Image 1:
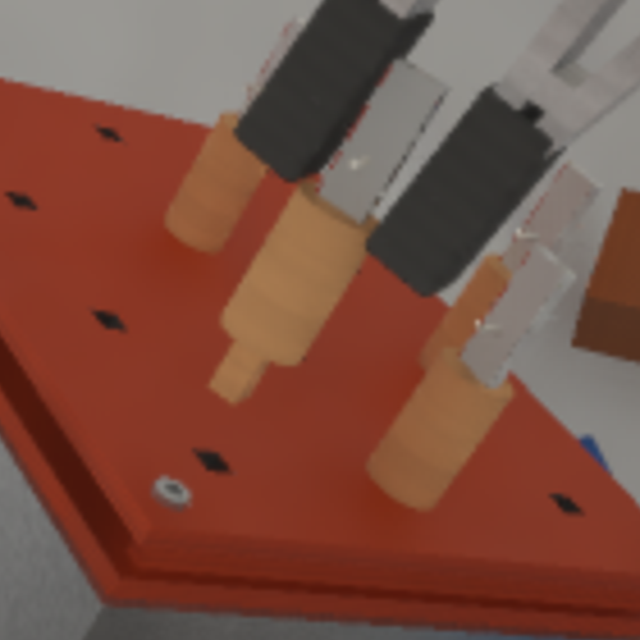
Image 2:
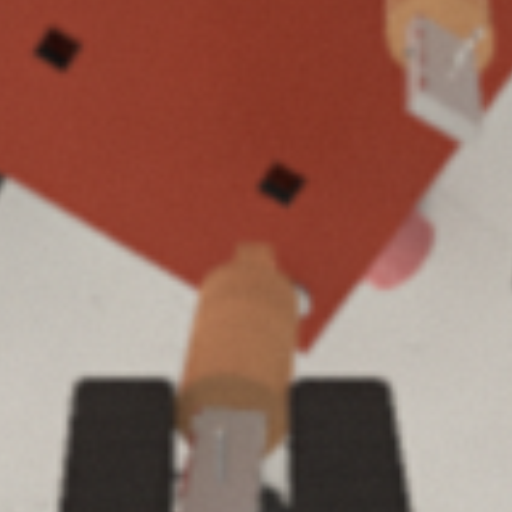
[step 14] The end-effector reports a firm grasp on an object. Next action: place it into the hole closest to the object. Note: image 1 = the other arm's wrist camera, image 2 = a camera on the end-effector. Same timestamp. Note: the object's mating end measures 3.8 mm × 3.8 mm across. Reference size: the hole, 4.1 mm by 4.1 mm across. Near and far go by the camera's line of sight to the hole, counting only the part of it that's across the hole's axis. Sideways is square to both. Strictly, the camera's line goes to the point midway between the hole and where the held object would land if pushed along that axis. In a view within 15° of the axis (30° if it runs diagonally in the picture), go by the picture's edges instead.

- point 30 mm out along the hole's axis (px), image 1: (339, 256)
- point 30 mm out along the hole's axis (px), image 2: (259, 348)
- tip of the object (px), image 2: (255, 259)
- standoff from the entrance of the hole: 0.0100 m
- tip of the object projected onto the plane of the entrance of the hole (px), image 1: (187, 458)
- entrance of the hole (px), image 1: (212, 461)
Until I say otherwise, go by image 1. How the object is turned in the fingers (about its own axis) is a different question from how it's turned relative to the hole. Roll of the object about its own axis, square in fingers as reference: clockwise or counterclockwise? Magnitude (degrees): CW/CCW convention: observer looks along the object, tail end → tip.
Unclear from this view: somewhere between 7 degrees clockwise and 29 degrees counterclockwise. I'd look again from closer, or from another side.
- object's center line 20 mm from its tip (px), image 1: (314, 250)
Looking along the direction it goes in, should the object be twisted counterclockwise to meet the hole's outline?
No.
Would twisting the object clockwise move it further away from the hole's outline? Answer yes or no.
No
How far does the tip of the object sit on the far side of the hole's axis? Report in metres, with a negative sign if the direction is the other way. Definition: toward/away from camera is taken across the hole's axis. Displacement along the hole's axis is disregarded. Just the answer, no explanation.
-0.0027
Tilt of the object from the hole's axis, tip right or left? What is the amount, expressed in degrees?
0 degrees
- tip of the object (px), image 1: (227, 392)
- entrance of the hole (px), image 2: (281, 184)
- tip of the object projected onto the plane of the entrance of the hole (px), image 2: (262, 210)
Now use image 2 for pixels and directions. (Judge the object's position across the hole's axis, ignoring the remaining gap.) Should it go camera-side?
Yes.
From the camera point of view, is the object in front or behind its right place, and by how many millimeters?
Behind, 3.5 mm
